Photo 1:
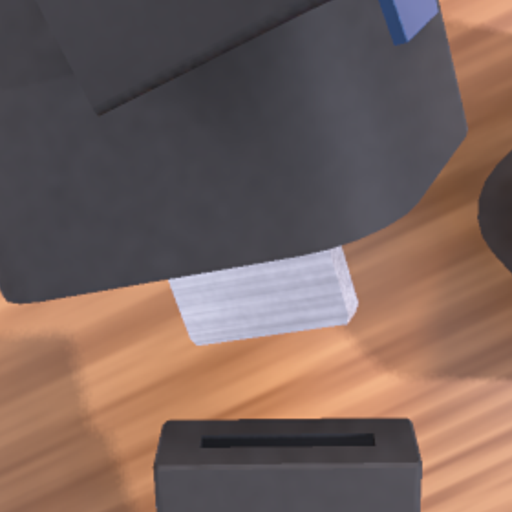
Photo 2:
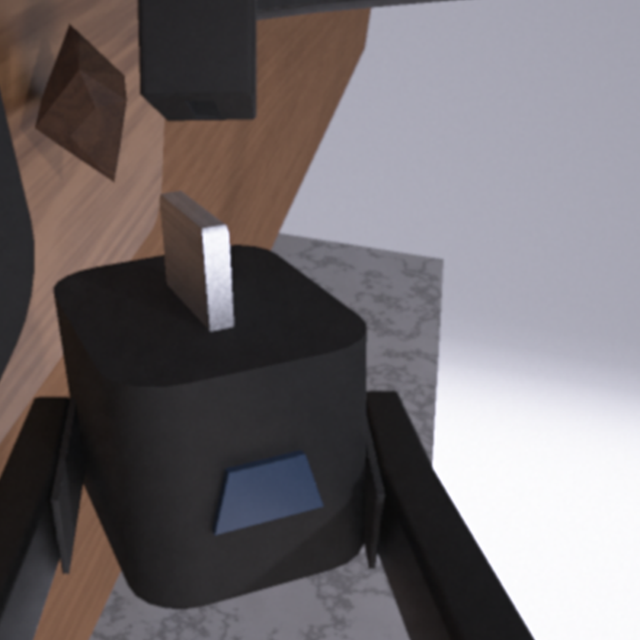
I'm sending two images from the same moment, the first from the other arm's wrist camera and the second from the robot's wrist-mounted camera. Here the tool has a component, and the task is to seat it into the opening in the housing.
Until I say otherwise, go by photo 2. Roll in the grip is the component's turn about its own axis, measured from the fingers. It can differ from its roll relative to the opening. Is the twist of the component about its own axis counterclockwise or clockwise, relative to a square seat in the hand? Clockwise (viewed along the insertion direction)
clockwise
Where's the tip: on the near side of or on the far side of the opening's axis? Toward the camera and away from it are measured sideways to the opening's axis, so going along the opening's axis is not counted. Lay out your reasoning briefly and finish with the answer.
Photo 2: tip at [191, 208], opening at [204, 109]
Photo 1: tip at [274, 328], opening at [287, 440]
Let g be the gap along the axis, d the offset away from photo 2's camera, and s the offset to the right in photo 2
s ≈ -1.9 mm
In photo 2 it looks 11.9 mm out along the axis: 0.99 g + 0.1 d = 11.9
In photo 1 it looks -1.2 mm across the axis (right is positive): -1.0 d - 0.07 s = -1.2
Solving: g = 11.9 mm, d = 1.3 mm
Answer: far side
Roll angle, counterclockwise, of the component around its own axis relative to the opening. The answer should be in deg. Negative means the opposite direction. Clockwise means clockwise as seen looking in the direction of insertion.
-22
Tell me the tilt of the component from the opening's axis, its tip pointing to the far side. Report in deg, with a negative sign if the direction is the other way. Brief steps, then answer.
If it were straight, the component would be seen about 90° from end-on
It's seen about 106° from end-on
Its back end leans 106 - 90 = 16° to the far side, so its tip points to the near side
Answer: -16
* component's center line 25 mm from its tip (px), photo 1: [194, 89]
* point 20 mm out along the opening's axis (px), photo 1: [285, 257]
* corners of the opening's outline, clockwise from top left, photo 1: [201, 434], [373, 433], [375, 445], [199, 447]
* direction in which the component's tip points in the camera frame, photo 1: [0.30, 0.82, 0.49]
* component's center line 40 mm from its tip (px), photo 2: [211, 474]
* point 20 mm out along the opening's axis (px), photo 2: [207, 273]
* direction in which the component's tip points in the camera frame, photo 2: [-0.06, -0.88, -0.47]
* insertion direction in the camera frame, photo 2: [-0.01, -0.98, -0.20]
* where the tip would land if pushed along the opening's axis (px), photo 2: [189, 111]
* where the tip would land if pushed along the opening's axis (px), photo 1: [276, 432]
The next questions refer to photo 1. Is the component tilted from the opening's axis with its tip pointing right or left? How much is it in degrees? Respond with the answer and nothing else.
right, 17°
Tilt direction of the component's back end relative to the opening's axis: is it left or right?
left
